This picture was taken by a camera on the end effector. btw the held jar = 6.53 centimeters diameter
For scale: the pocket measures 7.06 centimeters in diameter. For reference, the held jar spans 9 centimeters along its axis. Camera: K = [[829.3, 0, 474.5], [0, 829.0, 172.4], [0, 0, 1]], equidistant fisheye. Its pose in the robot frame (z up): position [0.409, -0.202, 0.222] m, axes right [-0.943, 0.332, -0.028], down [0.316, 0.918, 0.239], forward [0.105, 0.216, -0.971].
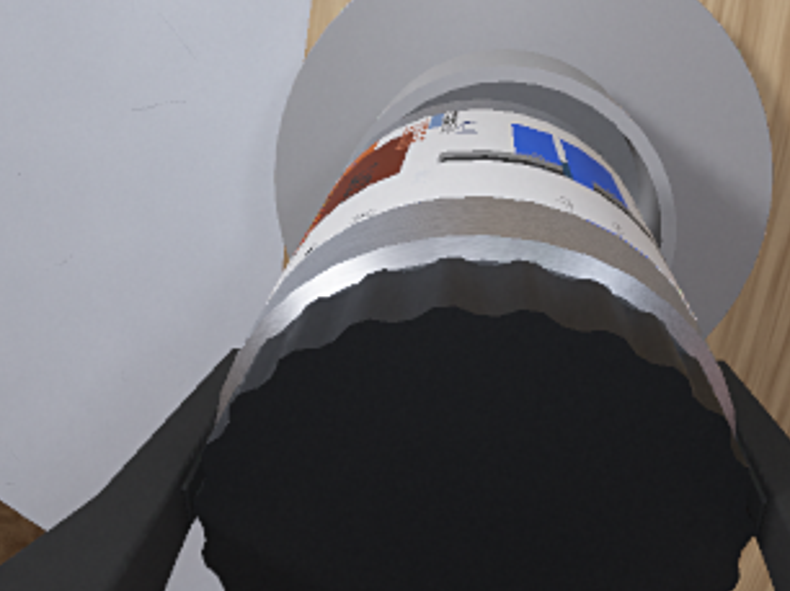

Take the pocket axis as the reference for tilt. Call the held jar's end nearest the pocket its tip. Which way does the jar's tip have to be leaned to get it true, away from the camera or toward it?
Away
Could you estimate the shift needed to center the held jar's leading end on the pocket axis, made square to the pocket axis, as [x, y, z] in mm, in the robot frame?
[-4.3, 3.1, 0.0]
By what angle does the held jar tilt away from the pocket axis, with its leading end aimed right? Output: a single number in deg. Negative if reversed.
-1
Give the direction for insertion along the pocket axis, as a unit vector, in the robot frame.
[0.00, 0.00, -1.00]
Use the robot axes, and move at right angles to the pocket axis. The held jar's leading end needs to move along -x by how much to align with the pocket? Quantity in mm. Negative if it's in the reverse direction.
4
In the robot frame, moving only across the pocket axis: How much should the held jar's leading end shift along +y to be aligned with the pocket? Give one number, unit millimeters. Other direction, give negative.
3
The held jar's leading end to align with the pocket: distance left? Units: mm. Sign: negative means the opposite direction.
-5
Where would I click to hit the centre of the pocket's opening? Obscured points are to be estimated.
(504, 239)
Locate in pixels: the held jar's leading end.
(480, 254)
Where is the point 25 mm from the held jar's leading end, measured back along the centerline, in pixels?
(479, 306)
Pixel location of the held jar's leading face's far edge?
(477, 382)
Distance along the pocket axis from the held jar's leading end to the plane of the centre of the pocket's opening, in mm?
14 mm
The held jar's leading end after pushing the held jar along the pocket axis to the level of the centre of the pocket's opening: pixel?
(481, 233)
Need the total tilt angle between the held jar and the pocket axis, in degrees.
3
